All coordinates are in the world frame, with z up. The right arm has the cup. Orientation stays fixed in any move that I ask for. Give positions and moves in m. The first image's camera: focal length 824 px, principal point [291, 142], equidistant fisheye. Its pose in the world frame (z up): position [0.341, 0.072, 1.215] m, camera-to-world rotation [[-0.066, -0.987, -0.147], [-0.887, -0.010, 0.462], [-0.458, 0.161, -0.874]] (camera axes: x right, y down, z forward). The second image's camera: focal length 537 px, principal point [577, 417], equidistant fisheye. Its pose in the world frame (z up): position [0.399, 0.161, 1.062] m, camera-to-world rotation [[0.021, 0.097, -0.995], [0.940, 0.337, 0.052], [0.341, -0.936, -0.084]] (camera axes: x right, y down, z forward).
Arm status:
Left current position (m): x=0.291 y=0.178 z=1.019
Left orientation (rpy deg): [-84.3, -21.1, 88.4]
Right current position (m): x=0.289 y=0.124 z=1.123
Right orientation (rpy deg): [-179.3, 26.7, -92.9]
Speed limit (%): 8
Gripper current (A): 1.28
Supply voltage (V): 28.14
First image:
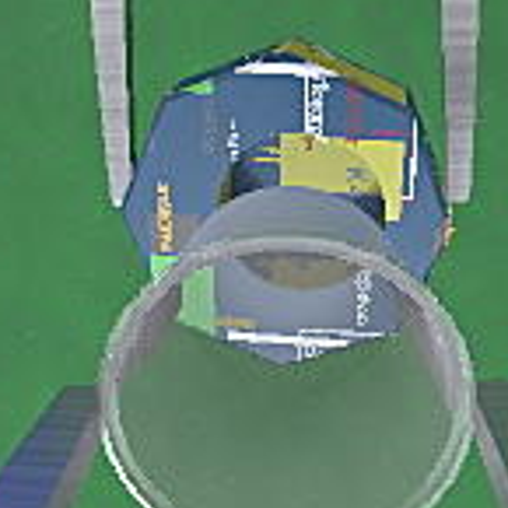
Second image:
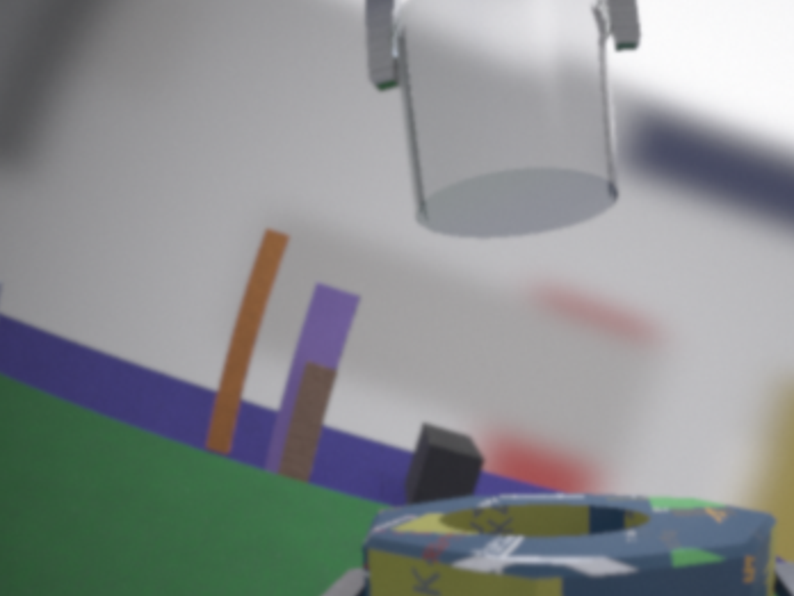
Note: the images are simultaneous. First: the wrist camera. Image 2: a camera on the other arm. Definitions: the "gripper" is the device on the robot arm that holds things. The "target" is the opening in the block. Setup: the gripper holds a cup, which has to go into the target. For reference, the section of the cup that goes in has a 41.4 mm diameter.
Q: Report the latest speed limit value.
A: 8%

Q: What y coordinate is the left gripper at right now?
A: 0.178 m

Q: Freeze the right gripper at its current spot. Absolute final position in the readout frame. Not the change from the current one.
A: x=0.289 y=0.124 z=1.123
